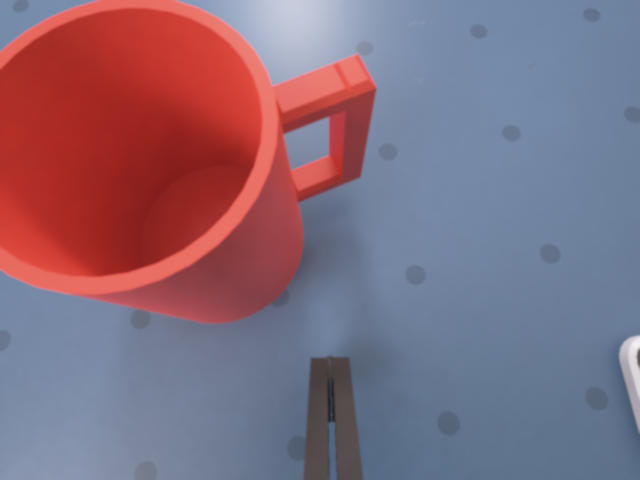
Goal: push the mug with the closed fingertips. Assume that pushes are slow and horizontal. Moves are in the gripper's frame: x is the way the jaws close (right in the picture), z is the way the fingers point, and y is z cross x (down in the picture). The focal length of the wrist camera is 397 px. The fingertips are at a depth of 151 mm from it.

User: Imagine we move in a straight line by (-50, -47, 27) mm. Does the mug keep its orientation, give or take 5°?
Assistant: No.
